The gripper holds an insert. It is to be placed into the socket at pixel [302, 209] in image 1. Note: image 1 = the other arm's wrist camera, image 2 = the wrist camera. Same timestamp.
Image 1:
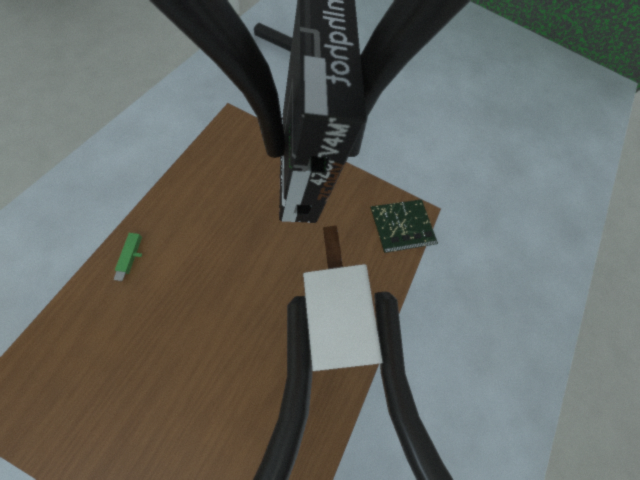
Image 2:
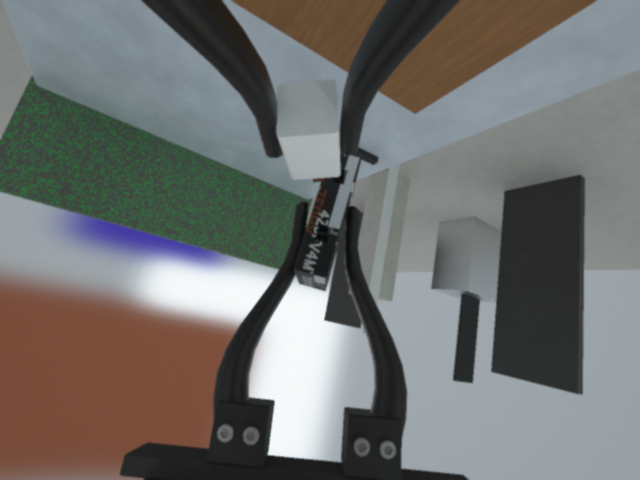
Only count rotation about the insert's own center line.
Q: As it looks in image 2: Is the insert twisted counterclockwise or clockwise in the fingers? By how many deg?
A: 0°
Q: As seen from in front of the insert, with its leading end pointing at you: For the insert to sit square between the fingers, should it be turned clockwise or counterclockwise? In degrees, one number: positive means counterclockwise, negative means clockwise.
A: 0
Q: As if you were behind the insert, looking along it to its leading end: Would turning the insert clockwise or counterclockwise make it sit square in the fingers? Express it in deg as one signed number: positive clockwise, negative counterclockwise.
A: 0
